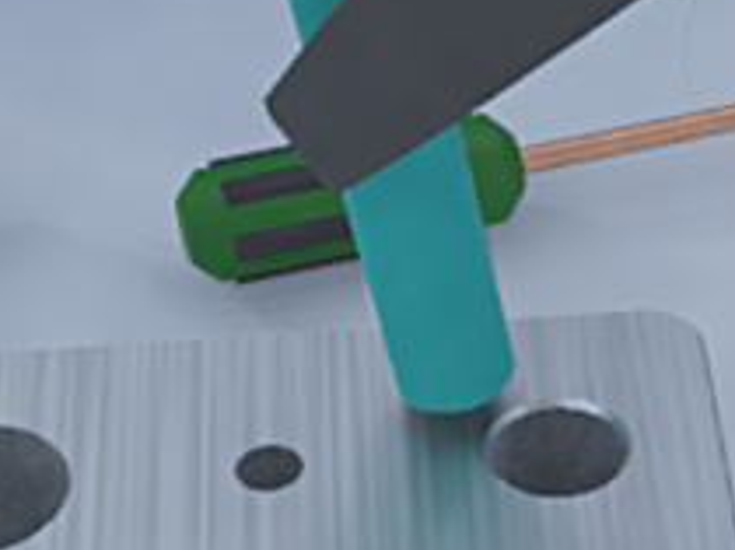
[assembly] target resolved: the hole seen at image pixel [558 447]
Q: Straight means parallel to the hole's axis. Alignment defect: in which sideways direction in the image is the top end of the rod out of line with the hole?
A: Left
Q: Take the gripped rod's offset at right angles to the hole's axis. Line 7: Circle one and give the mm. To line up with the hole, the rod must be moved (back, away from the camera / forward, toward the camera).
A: Forward, toward the camera, 9.1 mm
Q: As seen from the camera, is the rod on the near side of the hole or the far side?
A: far
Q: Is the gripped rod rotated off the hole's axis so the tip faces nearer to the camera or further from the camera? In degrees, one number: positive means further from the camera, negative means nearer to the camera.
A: 0
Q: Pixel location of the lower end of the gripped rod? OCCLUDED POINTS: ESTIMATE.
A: (455, 371)
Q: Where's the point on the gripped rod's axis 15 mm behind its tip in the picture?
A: (427, 262)
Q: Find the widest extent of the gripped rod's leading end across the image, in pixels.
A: 121
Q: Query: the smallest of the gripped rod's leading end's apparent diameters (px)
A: 78
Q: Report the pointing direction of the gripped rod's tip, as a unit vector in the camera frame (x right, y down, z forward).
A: [0.09, 0.72, 0.69]
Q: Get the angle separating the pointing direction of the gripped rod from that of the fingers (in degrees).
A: 47
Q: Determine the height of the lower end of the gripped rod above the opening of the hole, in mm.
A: 3.3
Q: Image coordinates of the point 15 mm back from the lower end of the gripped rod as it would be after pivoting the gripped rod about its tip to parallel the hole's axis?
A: (448, 261)
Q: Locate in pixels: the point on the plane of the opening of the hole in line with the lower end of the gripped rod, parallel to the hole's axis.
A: (457, 394)
